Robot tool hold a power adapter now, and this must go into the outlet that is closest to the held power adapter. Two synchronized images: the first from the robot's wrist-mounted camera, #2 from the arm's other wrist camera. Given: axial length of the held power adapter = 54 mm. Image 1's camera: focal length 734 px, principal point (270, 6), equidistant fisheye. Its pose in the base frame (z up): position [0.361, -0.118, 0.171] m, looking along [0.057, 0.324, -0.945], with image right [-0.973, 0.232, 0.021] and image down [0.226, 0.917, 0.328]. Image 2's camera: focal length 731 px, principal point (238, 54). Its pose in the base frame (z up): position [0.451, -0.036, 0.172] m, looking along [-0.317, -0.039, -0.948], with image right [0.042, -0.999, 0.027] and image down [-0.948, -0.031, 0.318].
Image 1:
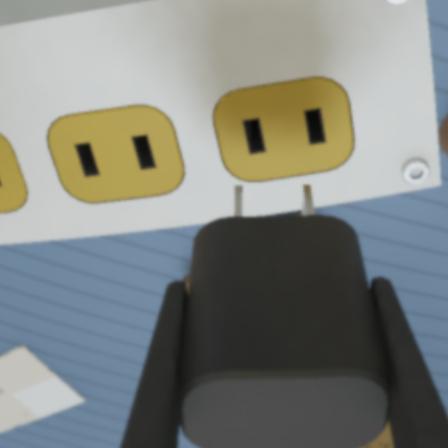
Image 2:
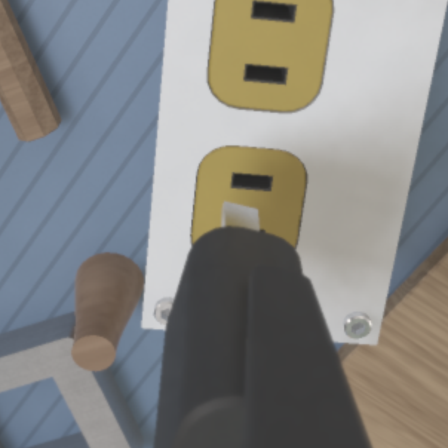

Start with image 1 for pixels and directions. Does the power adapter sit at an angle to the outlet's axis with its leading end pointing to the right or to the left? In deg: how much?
0°
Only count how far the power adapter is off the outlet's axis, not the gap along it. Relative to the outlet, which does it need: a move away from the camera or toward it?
toward
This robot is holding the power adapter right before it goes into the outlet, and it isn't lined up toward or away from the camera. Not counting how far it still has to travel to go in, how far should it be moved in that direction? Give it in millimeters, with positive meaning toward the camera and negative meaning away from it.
+4.8 mm
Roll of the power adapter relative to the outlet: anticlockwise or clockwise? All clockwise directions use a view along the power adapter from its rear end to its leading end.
Clockwise
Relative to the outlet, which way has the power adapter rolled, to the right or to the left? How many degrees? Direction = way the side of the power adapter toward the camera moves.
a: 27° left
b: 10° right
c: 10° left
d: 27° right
b
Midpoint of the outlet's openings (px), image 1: (284, 131)
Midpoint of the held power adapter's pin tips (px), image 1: (272, 197)
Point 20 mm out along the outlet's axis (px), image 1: (289, 184)
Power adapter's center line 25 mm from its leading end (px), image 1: (277, 282)
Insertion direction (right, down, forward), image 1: [-0.02, -0.33, 0.94]
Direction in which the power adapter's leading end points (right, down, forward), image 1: [-0.03, -0.33, 0.95]
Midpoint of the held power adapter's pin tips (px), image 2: (230, 236)
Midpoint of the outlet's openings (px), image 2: (248, 209)
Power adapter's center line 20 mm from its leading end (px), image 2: (232, 307)
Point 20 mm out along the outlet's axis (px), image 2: (252, 266)
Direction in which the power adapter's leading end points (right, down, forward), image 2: [-0.03, -0.33, 0.95]
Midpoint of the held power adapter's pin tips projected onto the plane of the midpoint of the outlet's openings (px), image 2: (228, 191)
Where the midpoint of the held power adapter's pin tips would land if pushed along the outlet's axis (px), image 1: (270, 152)
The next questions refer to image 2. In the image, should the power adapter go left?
No
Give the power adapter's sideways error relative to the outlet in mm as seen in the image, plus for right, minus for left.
-3.8 mm
